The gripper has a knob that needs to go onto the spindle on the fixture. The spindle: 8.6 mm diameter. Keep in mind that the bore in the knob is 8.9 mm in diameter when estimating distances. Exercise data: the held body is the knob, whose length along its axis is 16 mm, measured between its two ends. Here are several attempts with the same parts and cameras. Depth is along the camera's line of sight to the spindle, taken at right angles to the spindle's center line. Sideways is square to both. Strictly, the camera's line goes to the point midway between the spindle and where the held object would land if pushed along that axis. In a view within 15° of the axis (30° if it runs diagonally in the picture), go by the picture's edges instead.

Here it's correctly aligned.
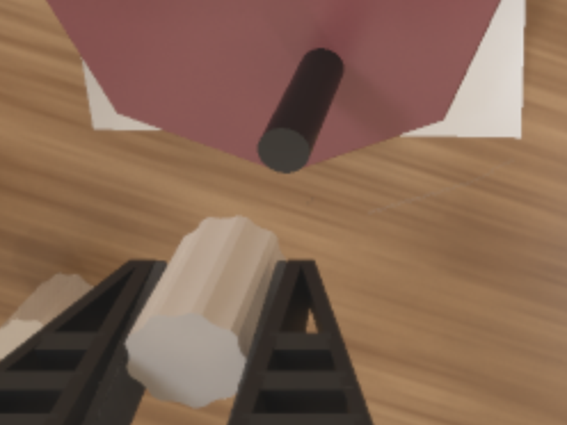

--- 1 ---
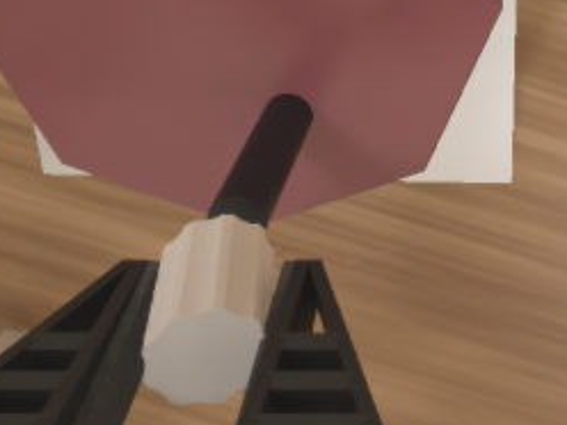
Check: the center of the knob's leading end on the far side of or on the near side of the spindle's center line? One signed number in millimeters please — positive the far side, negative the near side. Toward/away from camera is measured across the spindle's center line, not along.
-0.1
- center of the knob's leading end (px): [219, 257]
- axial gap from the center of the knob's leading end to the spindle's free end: 7.3 mm

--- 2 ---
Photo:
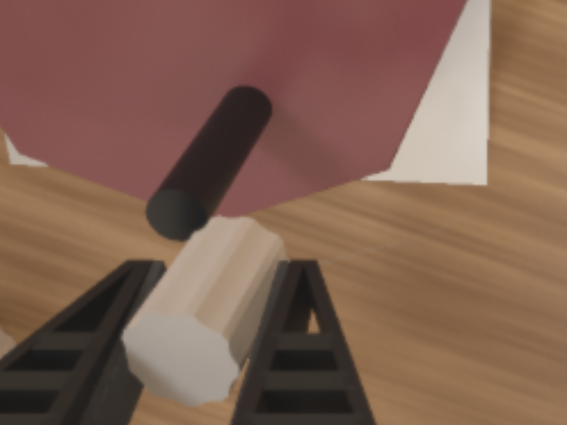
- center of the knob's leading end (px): [242, 257]
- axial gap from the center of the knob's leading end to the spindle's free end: 2.8 mm

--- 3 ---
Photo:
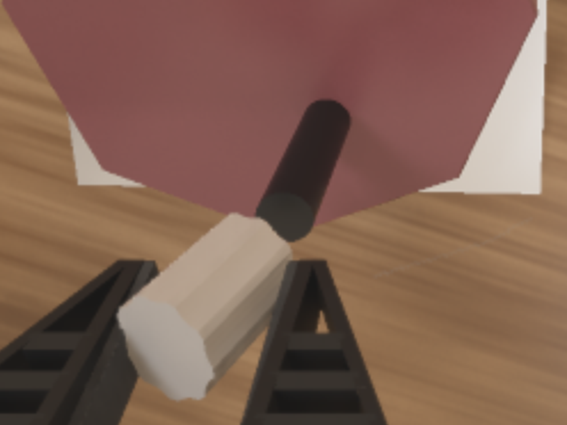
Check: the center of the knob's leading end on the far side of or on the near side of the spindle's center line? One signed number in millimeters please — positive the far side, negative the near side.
-0.4
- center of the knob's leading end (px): [256, 258]
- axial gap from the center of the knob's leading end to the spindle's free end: 9.7 mm

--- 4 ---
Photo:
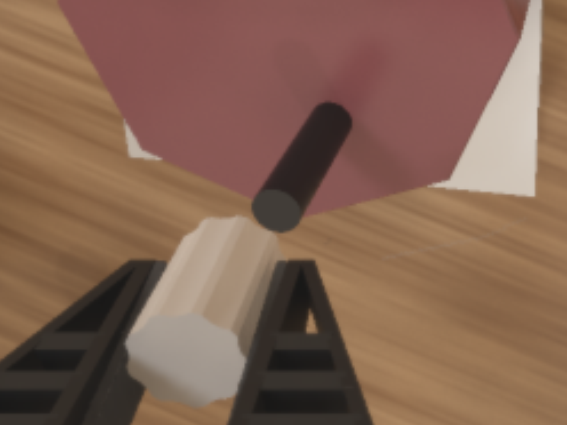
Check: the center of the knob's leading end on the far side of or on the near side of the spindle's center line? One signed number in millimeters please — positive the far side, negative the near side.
-11.8
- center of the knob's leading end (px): [234, 257]
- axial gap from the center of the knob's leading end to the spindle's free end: 22.4 mm

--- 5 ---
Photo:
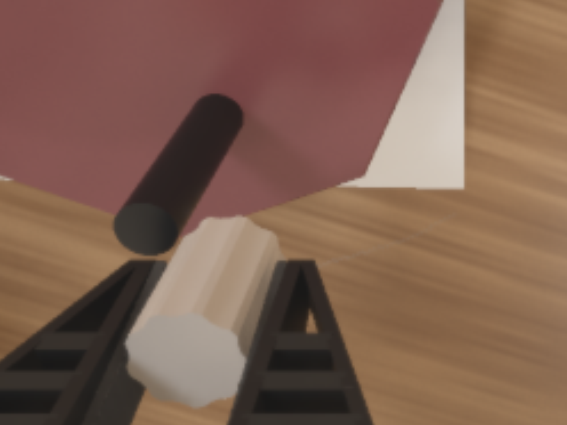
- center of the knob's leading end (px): [234, 257]
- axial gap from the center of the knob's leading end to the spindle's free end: 0.2 mm
